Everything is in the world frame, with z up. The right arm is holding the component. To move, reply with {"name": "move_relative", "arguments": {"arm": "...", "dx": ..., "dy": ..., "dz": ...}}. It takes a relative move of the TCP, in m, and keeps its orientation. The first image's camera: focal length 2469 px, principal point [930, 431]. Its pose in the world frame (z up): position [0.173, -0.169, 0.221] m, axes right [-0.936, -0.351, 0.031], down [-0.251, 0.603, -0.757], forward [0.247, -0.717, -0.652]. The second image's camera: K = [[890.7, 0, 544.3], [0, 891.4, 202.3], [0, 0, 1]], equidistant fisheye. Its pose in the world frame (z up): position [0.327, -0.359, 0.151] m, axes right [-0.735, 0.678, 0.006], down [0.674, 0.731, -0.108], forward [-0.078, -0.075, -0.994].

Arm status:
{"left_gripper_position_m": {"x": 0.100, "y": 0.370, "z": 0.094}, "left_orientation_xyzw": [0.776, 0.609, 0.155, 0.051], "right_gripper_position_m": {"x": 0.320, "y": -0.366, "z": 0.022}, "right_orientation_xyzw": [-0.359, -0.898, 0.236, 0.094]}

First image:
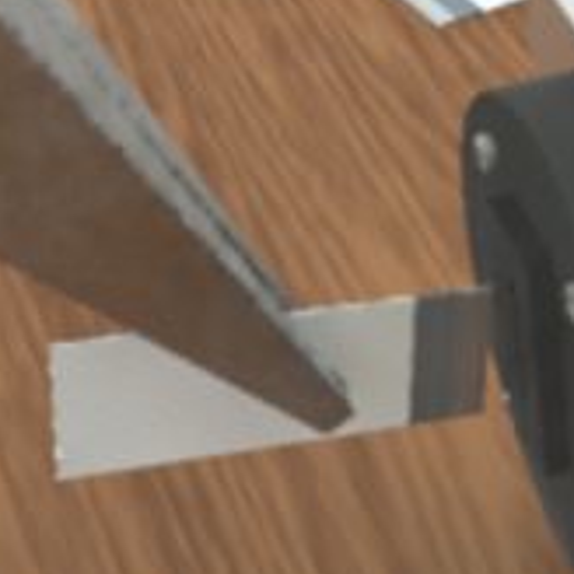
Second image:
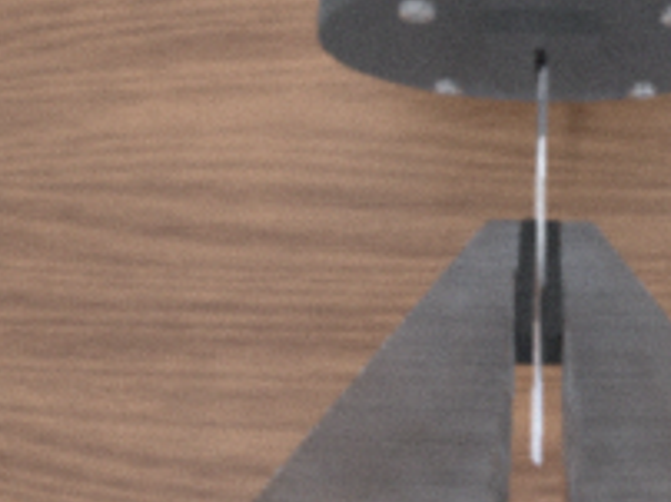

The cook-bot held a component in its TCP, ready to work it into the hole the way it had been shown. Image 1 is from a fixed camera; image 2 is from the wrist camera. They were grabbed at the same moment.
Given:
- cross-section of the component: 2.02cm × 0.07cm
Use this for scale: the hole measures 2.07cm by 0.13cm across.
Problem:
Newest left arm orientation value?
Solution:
[0.776, 0.609, 0.155, 0.051]

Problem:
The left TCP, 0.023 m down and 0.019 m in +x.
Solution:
{"name": "move_relative", "arguments": {"arm": "left", "dx": 0.019, "dy": 0.000, "dz": -0.023}}
